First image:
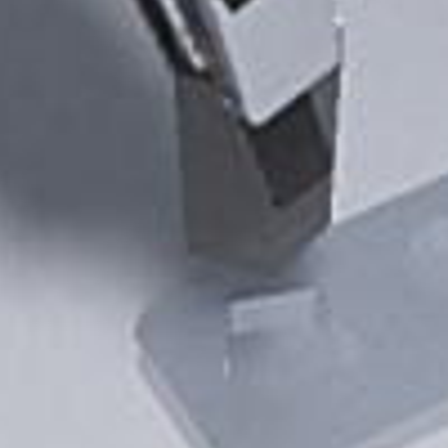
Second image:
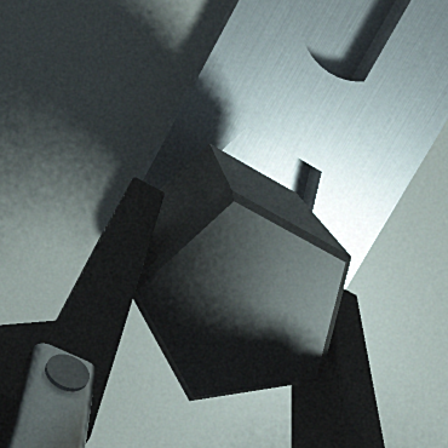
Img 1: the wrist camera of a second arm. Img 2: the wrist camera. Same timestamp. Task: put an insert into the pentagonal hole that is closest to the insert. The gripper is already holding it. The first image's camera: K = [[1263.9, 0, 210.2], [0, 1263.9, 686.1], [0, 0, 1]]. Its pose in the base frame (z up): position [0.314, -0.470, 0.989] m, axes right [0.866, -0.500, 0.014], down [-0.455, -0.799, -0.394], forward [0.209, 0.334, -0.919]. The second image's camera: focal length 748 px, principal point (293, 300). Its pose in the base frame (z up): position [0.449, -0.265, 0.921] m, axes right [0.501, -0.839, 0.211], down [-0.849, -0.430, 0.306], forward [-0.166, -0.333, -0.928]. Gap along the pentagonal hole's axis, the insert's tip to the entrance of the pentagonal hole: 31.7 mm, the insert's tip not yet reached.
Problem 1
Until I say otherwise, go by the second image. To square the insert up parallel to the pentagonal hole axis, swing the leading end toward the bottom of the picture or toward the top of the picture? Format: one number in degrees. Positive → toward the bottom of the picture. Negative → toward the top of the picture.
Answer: 1
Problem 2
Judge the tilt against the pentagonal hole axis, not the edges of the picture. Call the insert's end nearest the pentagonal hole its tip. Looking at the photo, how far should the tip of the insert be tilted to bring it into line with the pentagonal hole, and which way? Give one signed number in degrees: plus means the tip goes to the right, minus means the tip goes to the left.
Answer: -2°
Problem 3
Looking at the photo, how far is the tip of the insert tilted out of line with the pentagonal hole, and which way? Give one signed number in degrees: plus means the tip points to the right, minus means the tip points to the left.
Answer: 2°
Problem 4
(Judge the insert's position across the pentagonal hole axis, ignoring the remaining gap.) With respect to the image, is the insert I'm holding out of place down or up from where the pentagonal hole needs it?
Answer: up
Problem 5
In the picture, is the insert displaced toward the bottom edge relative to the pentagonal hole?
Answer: No
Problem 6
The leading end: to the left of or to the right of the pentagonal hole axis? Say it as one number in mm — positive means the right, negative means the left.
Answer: -13
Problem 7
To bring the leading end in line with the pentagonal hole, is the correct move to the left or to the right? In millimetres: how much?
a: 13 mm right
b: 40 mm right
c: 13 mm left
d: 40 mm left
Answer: a
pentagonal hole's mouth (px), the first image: (289, 343)
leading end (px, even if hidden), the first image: (253, 225)
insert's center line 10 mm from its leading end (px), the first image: (253, 191)
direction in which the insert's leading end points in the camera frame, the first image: [0.03, 0.39, 0.92]
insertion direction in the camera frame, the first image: [-0.01, 0.39, 0.92]
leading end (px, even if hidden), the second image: (219, 226)
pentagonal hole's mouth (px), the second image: (254, 203)
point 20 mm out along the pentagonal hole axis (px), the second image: (269, 220)
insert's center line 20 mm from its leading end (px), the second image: (228, 252)
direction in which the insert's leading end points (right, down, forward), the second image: [-0.17, -0.33, 0.93]
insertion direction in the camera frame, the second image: [-0.21, -0.31, 0.93]
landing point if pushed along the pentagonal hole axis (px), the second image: (204, 198)
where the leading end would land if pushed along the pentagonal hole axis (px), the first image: (247, 318)
